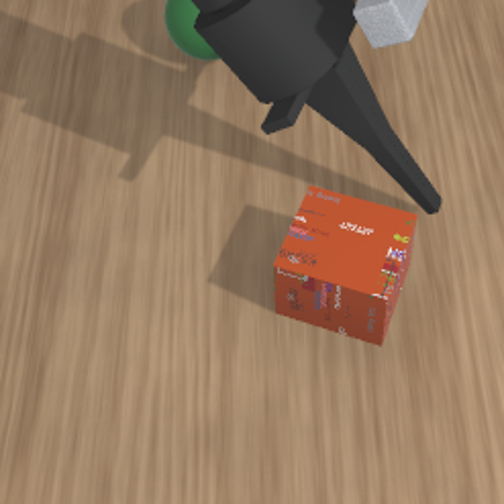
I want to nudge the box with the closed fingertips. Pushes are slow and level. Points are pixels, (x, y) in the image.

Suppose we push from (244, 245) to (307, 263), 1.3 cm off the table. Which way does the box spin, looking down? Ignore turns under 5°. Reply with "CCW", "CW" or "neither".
neither
